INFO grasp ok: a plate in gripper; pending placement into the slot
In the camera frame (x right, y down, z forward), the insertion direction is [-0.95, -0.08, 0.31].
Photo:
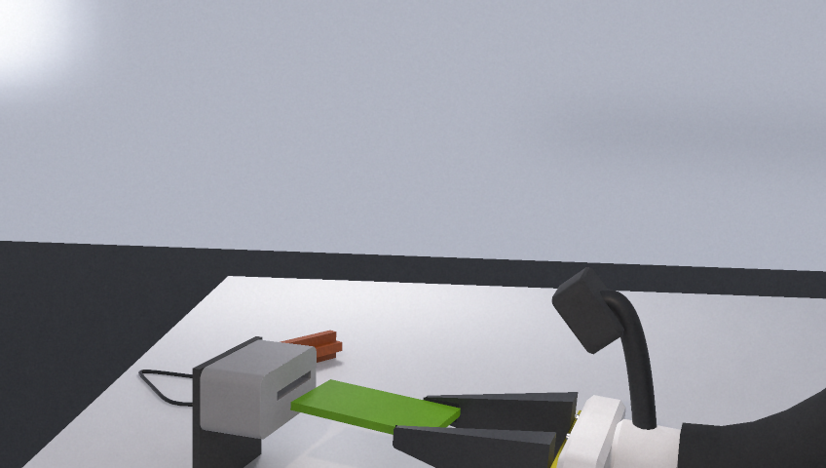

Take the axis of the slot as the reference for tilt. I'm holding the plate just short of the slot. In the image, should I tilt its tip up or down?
Down
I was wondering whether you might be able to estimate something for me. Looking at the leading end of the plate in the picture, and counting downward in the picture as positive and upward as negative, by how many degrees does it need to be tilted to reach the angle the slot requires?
+4°
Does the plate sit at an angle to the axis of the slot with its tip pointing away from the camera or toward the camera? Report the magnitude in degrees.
Away, 4 degrees
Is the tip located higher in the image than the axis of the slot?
No
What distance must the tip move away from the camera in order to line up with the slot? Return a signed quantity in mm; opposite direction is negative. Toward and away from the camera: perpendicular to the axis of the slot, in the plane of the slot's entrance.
-1.5
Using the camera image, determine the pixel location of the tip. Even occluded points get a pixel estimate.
(310, 394)
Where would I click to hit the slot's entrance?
(294, 385)
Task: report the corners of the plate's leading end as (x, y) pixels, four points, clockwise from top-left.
(290, 401), (330, 379), (329, 386), (290, 410)
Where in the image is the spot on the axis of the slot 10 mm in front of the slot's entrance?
(308, 387)
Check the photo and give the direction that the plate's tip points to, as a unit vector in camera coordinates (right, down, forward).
[-0.91, -0.14, 0.39]
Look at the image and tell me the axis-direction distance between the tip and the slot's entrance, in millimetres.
11.7 mm
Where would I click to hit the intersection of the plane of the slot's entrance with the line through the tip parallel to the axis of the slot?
(294, 391)
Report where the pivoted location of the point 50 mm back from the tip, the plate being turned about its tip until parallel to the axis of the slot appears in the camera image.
(382, 404)
